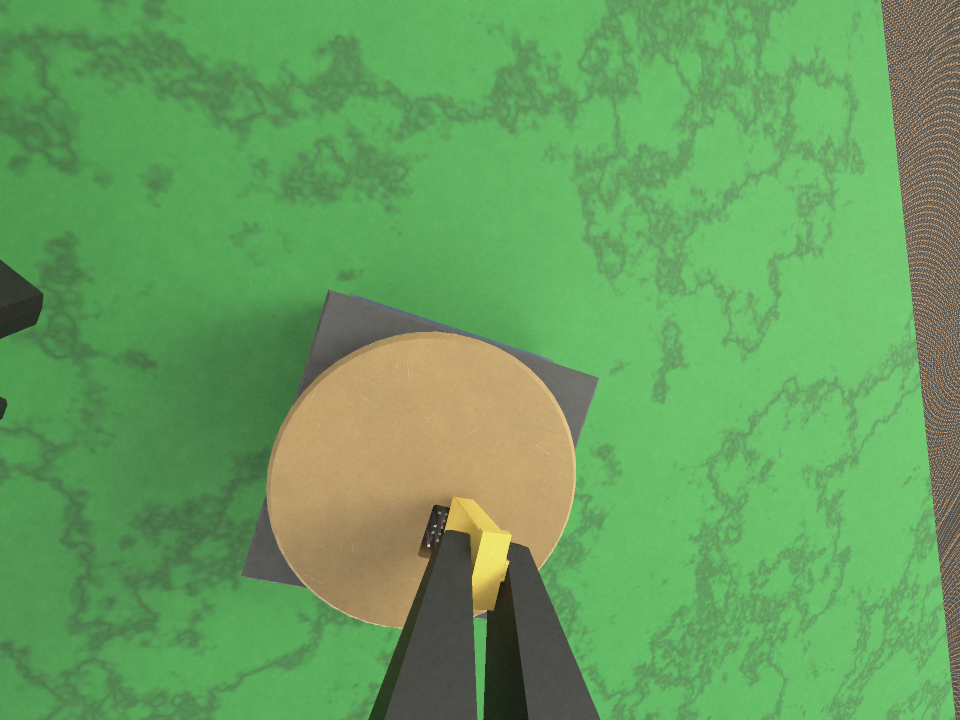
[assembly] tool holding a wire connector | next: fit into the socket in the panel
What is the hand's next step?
Tilt the wire connector's back end 11° left and 3° away from the camera, pivoting on its tip. Shift the wire connector 6 mm left and 2 mm away from the camera. Then guide it straight in.

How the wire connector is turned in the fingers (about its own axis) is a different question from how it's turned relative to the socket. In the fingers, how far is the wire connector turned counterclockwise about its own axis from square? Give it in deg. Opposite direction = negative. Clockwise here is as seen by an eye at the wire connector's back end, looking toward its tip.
2
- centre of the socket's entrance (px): (437,532)
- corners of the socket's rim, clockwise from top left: (433,503), (458,509), (441,561), (416,556)
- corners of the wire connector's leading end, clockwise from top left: (452,496), (474,499), (461,552), (439,550)
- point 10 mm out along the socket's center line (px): (440,554)
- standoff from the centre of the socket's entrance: 2 mm
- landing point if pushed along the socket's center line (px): (456,521)
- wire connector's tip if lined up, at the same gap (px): (438,536)
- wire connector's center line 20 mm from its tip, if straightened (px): (466,570)
